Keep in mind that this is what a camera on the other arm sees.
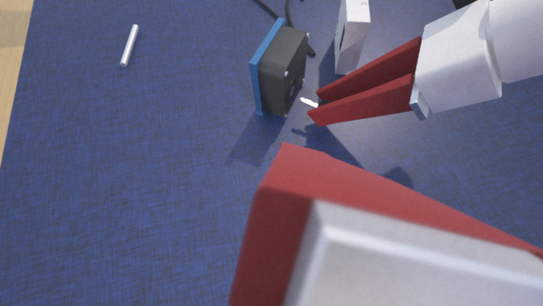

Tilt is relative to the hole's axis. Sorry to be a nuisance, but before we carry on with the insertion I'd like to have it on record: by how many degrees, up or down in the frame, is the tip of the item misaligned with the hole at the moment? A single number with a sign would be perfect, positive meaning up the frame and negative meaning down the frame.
+6.1°
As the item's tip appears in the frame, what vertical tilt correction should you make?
Tip tilted down
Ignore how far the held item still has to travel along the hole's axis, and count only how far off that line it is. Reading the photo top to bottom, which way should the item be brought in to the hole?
Toward the top
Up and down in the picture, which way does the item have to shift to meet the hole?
Up
